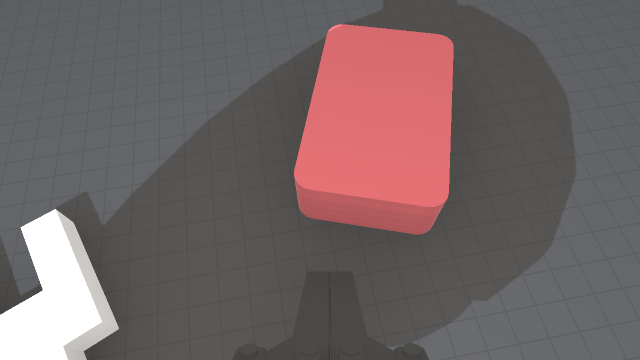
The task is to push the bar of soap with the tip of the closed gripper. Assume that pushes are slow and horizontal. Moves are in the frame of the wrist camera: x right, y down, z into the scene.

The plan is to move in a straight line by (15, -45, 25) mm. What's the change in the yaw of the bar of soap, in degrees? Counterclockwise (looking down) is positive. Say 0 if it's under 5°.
0

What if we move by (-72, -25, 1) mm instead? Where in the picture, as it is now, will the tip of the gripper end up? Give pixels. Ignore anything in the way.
(137, 227)

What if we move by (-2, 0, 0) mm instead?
(324, 295)
